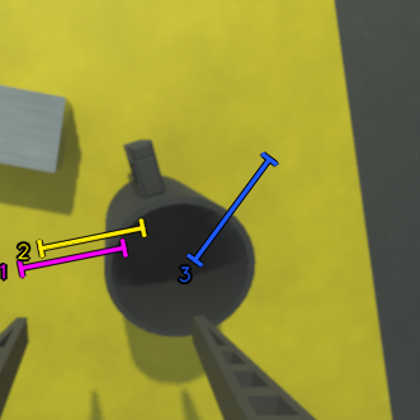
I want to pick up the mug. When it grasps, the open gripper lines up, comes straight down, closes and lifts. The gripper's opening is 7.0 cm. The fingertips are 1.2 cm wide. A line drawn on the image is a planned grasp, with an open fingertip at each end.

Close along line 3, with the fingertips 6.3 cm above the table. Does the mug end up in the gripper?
Yes
